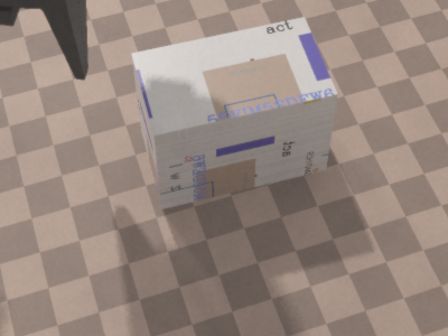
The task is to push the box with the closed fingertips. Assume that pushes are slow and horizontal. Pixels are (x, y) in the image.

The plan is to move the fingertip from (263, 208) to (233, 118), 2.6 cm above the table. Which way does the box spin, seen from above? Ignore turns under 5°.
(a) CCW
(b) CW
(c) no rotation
c
